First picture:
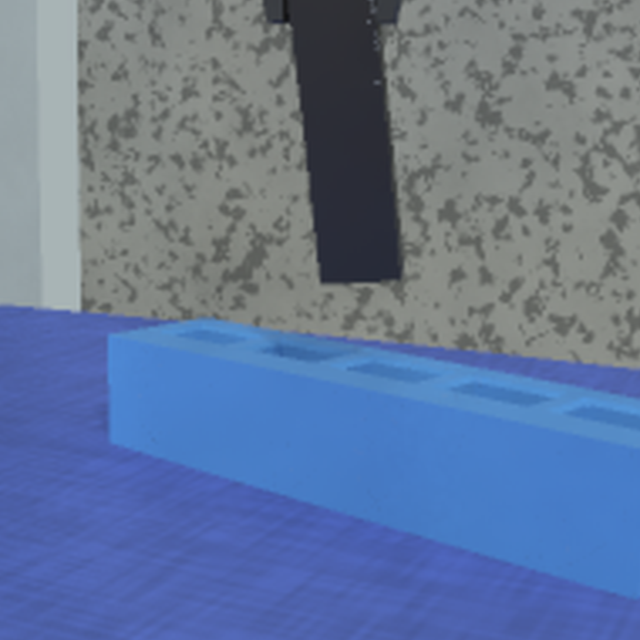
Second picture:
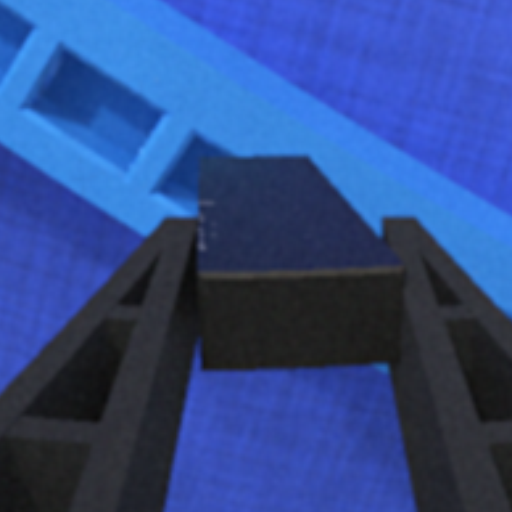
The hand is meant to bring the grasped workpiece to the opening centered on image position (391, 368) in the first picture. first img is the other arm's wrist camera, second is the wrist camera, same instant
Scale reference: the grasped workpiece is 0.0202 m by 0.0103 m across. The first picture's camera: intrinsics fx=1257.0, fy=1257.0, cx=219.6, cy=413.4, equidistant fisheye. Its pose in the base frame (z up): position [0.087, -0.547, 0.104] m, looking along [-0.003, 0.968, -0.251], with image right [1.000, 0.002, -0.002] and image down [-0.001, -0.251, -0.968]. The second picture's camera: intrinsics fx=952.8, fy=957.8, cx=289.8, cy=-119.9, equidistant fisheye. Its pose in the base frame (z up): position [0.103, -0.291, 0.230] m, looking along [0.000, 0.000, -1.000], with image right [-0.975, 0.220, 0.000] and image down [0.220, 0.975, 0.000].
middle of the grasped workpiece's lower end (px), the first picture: [362, 277]
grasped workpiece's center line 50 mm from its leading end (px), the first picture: [342, 78]
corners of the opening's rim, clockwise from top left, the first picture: [334, 365], [372, 357], [449, 371], [412, 381]
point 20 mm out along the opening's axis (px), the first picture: [393, 293]
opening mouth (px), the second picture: [226, 197]
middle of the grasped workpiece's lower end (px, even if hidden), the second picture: [253, 182]
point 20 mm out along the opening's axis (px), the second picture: [219, 230]
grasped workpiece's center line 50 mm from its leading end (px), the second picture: [274, 240]
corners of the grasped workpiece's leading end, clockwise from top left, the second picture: [201, 158], [304, 157], [305, 206], [202, 207]
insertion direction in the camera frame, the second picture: [0.00, 0.00, 1.00]
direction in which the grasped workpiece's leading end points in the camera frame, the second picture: [-0.09, 0.15, 0.98]
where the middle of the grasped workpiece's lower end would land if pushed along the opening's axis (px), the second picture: [258, 145]
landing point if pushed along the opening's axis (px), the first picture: [360, 377]
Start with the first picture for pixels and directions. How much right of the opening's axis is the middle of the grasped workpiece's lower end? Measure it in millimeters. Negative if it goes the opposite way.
-8.0
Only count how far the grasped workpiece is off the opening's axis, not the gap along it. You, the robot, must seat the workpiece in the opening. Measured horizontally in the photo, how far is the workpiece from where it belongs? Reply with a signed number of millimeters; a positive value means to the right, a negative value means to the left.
-8.0 mm
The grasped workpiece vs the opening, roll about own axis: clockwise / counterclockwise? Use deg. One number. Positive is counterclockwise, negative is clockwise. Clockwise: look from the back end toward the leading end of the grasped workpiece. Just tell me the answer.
+33
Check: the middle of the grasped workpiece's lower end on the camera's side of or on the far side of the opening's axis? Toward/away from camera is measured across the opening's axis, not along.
camera's side
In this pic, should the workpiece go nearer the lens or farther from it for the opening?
Farther
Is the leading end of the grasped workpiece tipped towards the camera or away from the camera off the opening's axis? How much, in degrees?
away, 8 degrees
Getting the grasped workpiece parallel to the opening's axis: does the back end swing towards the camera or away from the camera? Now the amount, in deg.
away, 8 degrees
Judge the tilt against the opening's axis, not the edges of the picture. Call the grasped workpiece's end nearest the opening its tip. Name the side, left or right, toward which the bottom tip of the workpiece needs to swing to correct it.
left
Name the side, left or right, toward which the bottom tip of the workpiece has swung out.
right
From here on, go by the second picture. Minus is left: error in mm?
4.9 mm
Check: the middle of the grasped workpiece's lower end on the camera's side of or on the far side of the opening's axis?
camera's side
